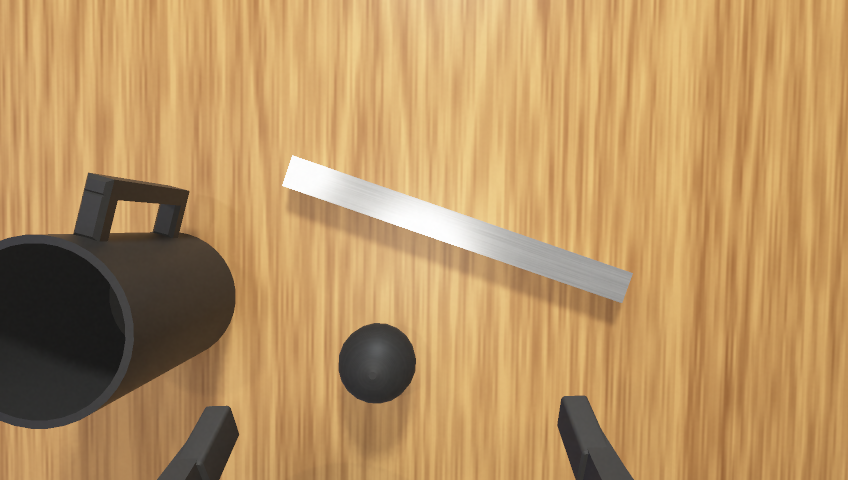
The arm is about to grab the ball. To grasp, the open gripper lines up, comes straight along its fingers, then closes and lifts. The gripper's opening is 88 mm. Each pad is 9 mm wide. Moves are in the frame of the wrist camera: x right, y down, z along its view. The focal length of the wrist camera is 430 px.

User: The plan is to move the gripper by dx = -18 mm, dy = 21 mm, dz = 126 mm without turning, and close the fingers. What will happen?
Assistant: It's held firmly, and lifts cleanly.
